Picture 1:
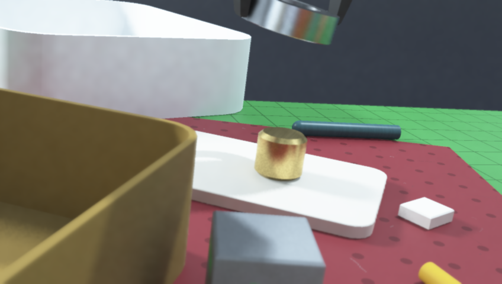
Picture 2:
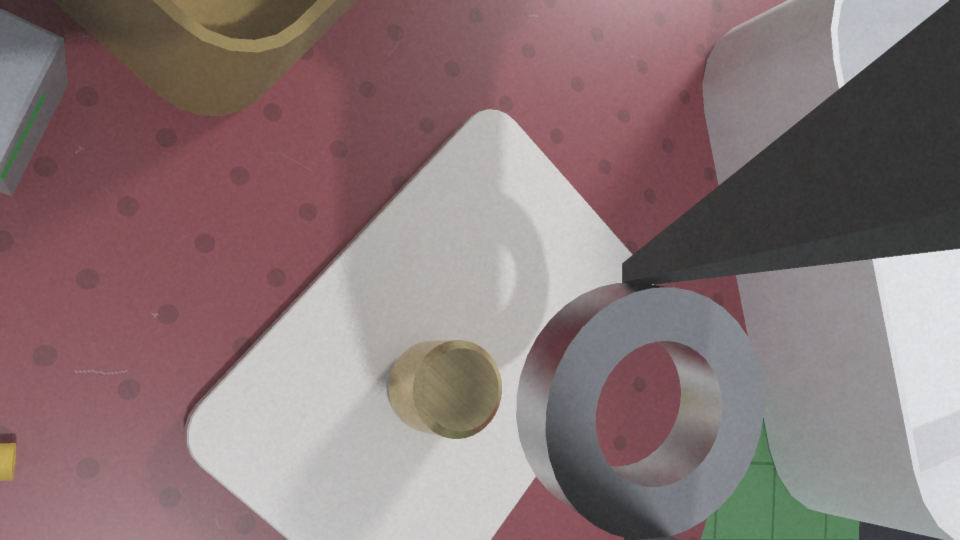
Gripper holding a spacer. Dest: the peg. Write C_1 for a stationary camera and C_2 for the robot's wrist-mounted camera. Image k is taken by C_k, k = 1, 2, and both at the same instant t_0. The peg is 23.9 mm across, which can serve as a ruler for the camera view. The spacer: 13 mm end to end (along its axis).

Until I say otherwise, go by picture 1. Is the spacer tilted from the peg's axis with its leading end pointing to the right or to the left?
left

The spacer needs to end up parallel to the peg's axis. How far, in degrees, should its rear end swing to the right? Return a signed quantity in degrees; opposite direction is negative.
-10.1

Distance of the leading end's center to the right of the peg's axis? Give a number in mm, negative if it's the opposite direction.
-6

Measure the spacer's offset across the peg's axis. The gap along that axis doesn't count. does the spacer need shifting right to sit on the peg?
yes

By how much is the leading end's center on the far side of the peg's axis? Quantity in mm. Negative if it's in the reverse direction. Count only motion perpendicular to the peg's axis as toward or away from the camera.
+11

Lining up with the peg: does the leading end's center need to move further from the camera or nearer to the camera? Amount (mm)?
nearer, 11 mm

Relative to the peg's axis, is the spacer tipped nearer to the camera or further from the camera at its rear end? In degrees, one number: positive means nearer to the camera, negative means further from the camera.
+0.5

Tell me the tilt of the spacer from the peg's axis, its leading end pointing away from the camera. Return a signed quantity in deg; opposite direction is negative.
+0.5
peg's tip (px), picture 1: [283, 132]
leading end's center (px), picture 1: [285, 29]
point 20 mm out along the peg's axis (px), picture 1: [289, 92]
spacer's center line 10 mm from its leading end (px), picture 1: [291, 8]
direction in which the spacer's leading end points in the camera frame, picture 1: [-0.29, 0.91, 0.30]
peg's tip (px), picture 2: [462, 389]
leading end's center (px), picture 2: [623, 399]
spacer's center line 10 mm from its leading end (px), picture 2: [651, 410]
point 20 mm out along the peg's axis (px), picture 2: [500, 393]
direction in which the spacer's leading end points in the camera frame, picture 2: [-0.35, -0.05, 0.94]
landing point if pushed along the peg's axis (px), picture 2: [507, 388]
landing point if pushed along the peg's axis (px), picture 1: [272, 125]

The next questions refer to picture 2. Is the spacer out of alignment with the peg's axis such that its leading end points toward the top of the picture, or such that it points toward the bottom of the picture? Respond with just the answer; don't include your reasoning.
up
